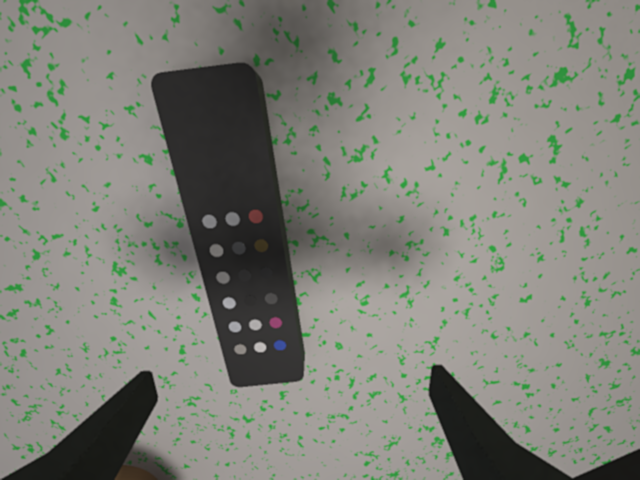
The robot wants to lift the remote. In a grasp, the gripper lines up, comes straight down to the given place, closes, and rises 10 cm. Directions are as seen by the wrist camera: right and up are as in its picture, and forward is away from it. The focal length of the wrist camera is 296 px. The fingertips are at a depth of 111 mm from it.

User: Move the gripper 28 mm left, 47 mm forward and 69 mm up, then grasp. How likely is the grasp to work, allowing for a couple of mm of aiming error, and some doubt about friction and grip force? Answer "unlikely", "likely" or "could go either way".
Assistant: likely

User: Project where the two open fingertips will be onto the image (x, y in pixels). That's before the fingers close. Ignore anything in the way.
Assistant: [150, 211] and [344, 208]
